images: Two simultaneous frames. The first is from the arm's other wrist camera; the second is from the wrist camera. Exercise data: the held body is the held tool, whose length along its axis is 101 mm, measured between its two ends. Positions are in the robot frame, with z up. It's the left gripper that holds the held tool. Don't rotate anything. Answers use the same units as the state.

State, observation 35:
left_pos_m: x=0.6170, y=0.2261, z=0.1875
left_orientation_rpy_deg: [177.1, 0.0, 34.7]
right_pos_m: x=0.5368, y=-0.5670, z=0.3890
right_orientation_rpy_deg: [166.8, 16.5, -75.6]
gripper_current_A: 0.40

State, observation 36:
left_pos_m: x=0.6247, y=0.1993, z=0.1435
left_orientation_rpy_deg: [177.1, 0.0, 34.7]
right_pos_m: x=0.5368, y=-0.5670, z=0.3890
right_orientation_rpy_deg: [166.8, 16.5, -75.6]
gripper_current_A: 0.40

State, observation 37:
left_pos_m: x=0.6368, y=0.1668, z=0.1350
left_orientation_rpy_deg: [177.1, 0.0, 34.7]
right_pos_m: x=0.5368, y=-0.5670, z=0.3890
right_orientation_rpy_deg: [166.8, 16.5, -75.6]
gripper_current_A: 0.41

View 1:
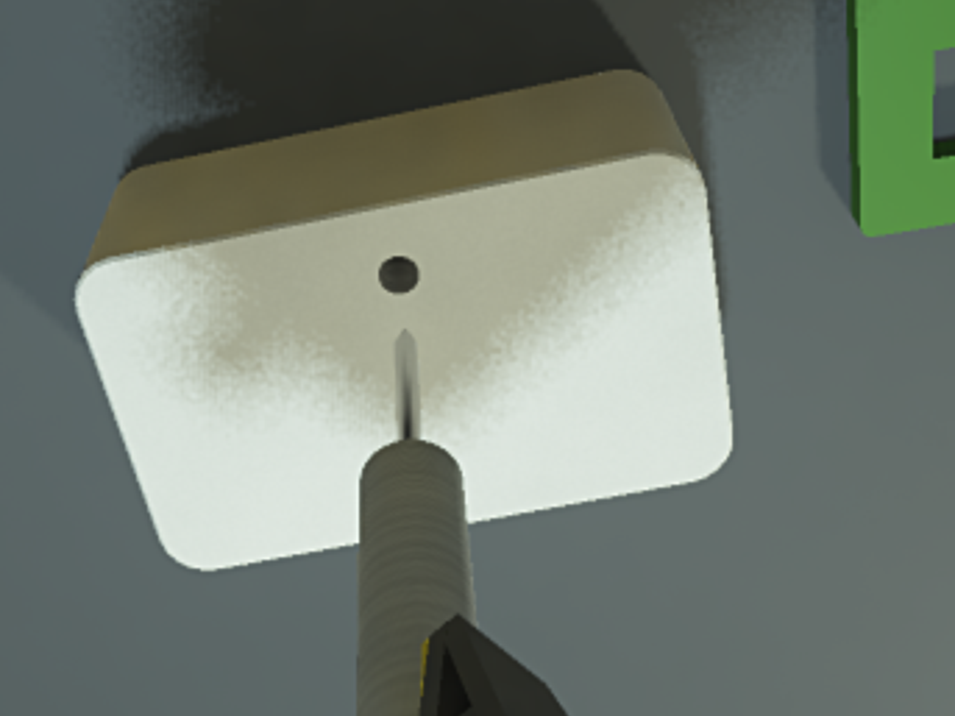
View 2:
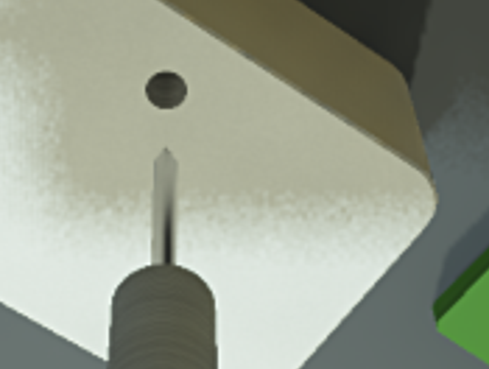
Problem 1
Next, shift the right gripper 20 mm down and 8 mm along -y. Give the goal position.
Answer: x=0.5368, y=-0.5750, z=0.3690
